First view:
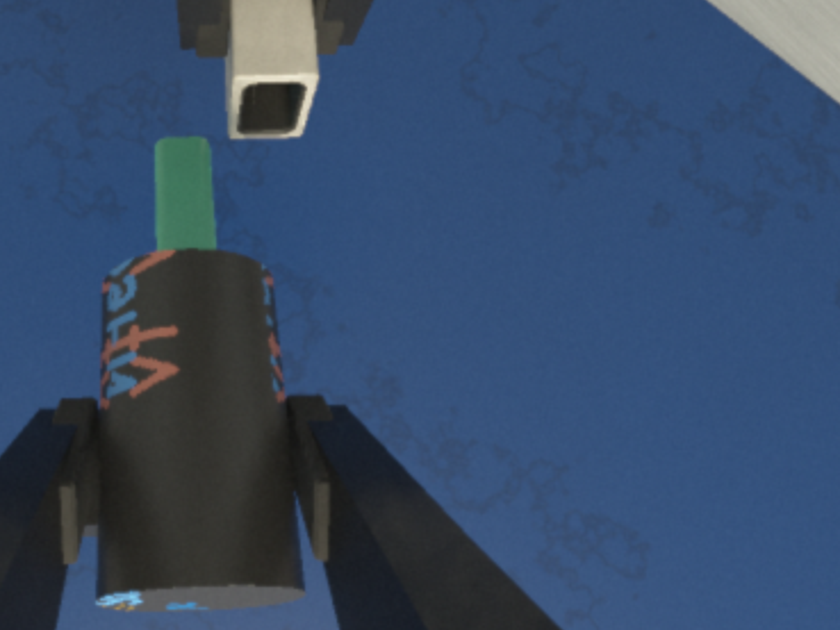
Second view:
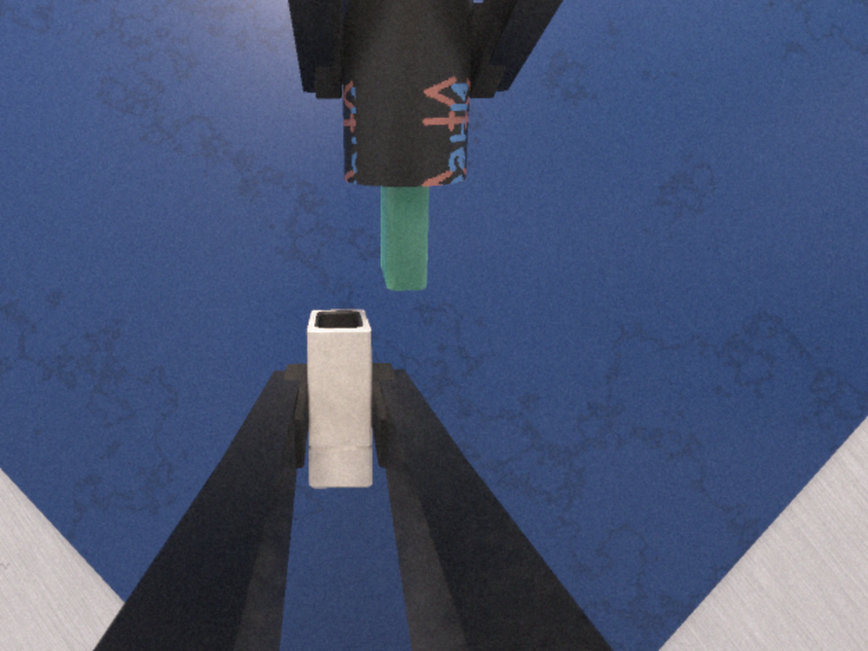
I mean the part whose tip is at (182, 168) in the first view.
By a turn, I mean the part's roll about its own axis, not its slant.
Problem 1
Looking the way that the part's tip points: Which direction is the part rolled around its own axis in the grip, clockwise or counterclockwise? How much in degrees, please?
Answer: 0°
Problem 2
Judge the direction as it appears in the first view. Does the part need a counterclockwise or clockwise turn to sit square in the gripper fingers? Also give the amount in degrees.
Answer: 0°
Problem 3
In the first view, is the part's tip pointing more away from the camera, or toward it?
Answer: Away
